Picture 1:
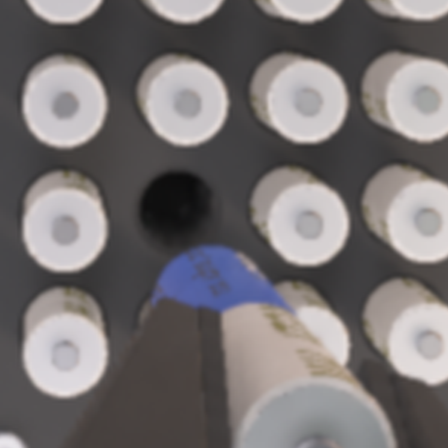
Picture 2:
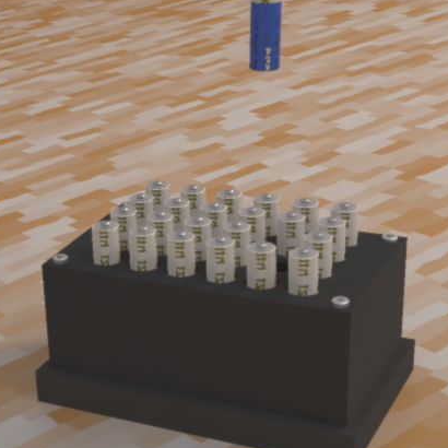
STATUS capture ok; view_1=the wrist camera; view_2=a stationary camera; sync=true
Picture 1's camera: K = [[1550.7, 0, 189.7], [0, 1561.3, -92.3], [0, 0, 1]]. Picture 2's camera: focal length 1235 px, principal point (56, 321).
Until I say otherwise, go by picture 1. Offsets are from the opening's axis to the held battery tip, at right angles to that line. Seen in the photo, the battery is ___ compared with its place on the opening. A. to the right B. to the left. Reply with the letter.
B
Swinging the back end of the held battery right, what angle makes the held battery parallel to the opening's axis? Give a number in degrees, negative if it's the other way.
-2
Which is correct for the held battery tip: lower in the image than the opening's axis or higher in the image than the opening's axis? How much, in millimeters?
higher, 3.5 mm
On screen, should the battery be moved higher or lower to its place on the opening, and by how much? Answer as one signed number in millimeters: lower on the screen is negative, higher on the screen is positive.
-3.5 mm
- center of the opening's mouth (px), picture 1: (178, 210)
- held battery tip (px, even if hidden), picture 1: (209, 304)
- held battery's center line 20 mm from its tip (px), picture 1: (248, 362)
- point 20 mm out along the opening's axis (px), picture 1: (192, 234)
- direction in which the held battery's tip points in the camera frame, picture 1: [-0.14, 0.03, 0.99]
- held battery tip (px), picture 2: (264, 68)
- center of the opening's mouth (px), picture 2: (276, 265)
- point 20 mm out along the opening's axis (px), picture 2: (276, 216)
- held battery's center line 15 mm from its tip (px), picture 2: (265, 25)
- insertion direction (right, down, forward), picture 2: [0.07, 0.90, 0.44]
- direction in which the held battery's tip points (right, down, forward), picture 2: [0.04, 0.91, 0.41]
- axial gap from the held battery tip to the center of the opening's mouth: 76.4 mm
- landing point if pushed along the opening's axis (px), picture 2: (263, 268)
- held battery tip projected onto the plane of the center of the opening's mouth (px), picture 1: (148, 185)
